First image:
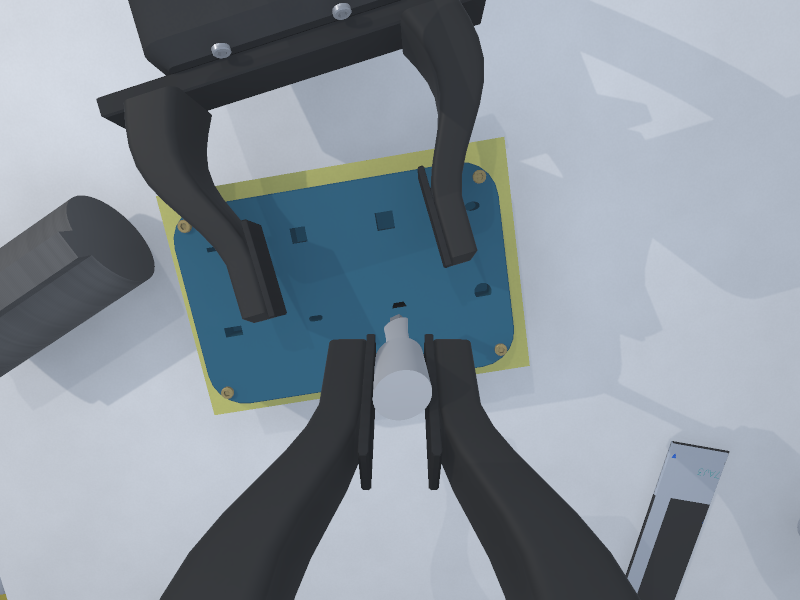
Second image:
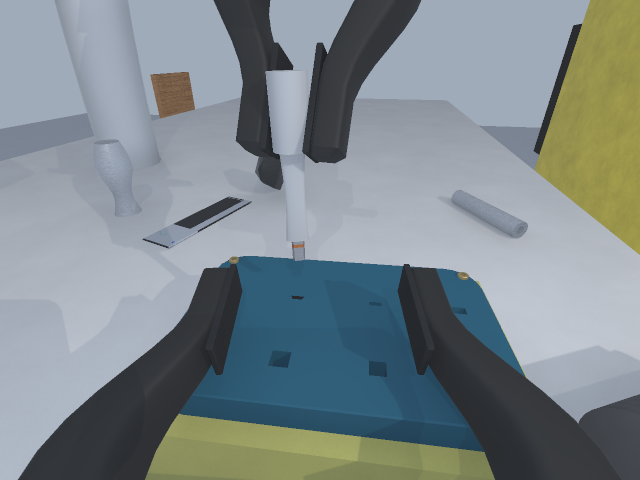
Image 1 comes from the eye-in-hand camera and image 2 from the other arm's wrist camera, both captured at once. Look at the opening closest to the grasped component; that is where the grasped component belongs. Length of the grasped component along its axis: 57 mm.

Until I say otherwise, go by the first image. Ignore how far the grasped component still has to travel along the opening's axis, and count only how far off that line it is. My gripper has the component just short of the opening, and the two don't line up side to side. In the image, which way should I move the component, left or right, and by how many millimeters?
Right, 1.2 mm
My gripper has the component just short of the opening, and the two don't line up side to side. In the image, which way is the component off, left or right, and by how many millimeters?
Left, 1.2 mm
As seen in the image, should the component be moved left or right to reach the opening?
Right
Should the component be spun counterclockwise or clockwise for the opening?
Clockwise
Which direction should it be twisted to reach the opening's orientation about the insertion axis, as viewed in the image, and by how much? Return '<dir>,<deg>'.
clockwise,15
